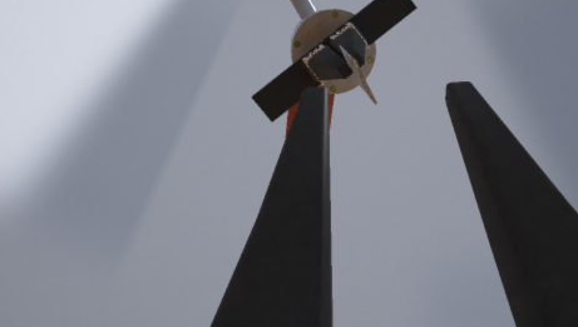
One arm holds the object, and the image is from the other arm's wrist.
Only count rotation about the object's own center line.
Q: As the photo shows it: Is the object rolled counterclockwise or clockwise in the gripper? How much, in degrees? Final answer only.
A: 10.6° clockwise
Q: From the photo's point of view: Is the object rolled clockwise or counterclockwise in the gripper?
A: Clockwise
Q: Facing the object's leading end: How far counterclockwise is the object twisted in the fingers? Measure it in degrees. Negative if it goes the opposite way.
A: -10.6
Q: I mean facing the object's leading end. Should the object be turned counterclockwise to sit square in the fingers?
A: Yes
